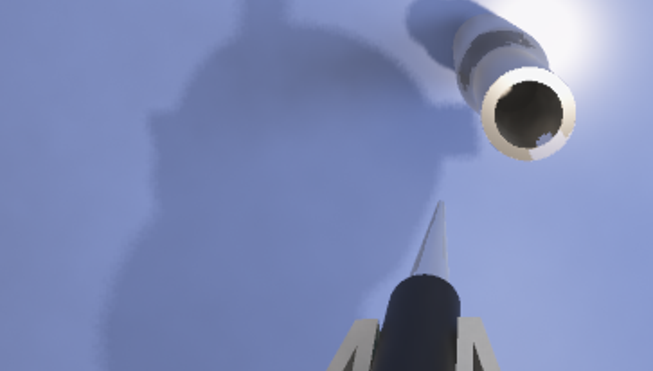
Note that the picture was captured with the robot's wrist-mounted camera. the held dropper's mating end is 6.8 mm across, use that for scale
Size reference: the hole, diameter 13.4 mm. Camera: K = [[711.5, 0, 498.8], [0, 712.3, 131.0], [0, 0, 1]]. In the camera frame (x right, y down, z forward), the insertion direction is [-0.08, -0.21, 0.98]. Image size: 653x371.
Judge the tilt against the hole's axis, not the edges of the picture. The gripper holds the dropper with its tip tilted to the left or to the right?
The tip is tilted to the right.

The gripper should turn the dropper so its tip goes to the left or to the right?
So the tip goes to the left.

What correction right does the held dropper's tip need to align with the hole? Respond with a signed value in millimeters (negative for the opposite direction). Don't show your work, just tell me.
17

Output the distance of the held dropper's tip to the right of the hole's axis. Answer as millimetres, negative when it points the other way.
-17

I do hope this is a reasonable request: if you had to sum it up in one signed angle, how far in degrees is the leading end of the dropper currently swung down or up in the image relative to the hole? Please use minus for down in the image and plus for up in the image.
+2°

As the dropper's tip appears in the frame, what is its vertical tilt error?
Tip tilted up

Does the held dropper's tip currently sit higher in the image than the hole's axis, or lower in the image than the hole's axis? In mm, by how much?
Lower, 16 mm

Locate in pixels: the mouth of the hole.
(528, 114)

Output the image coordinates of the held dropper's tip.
(441, 204)

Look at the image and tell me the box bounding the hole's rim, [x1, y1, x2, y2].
[494, 80, 562, 148]

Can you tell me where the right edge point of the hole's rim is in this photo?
(563, 114)

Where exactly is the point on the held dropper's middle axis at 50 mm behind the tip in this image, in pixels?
(418, 346)

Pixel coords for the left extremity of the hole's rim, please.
(494, 115)

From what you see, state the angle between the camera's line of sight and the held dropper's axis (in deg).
20°

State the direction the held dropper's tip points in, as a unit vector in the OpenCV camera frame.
[-0.03, -0.25, 0.97]

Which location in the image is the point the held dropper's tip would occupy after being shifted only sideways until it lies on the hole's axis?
(532, 119)

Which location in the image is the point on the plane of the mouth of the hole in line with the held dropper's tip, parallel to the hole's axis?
(441, 196)
